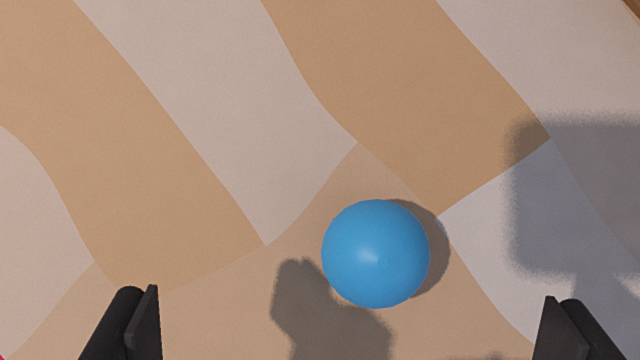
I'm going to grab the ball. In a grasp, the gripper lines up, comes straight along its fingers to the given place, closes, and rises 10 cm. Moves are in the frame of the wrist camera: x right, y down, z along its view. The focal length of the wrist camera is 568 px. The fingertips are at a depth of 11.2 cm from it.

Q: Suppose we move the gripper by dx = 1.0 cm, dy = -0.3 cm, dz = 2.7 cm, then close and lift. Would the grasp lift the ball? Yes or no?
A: No
